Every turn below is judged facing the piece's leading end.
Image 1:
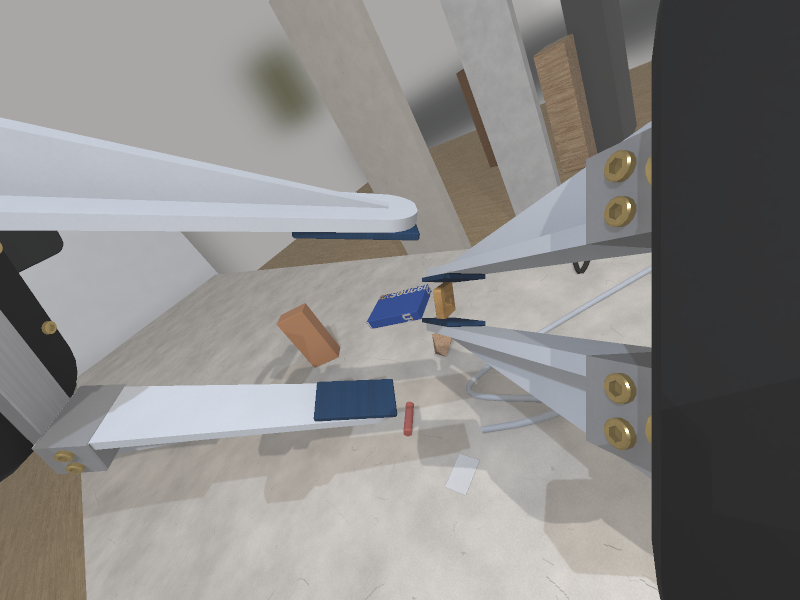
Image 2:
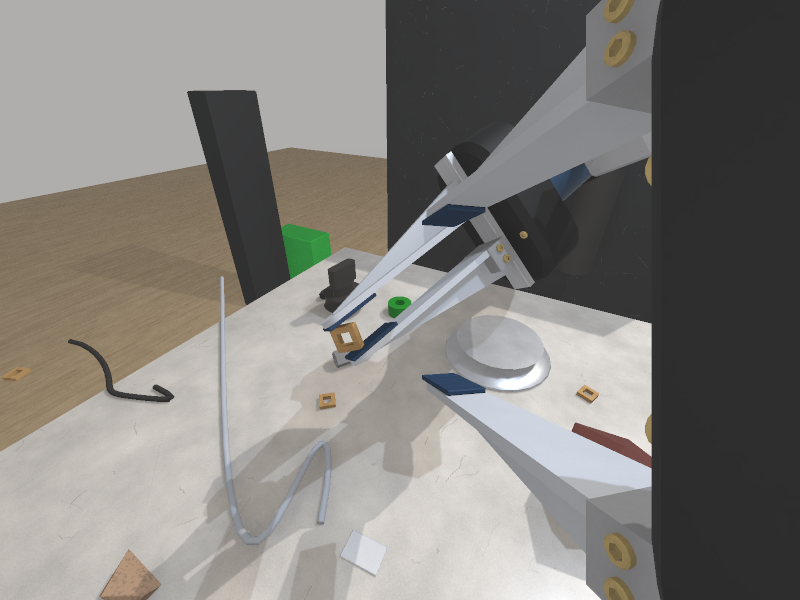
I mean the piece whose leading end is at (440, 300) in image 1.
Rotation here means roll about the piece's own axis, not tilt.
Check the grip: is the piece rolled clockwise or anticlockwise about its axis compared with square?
clockwise
